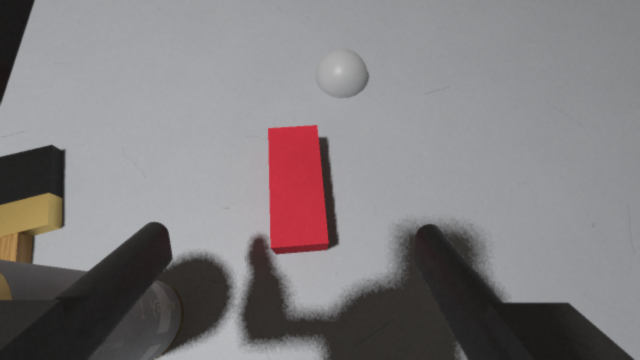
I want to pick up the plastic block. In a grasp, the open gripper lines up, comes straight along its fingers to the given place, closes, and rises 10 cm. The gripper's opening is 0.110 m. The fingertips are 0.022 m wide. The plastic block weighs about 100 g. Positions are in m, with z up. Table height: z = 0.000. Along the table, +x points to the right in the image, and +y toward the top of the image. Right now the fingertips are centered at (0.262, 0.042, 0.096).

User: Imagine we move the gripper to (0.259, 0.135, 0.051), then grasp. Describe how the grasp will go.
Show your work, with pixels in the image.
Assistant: Open fingertips: (220, 124) and (374, 126)
Their height above the table: 0.051 m
Way in: clear.
Between the pads: nothing. They close 0.018 m short of it.
Answer: The fingers miss it, and close on air.

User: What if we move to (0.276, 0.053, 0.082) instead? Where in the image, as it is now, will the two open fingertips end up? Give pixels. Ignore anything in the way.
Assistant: (215, 226) and (430, 228)

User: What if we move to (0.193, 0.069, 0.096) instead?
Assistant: (39, 187) and (267, 189)

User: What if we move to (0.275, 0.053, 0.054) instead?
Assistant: (228, 238) and (412, 239)

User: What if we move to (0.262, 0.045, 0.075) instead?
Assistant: (191, 244) and (401, 246)

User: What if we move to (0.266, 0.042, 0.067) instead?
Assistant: (203, 252) and (405, 254)

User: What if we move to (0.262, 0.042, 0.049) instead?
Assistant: (206, 257) and (390, 258)

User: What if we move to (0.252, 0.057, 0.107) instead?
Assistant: (145, 204) and (395, 207)
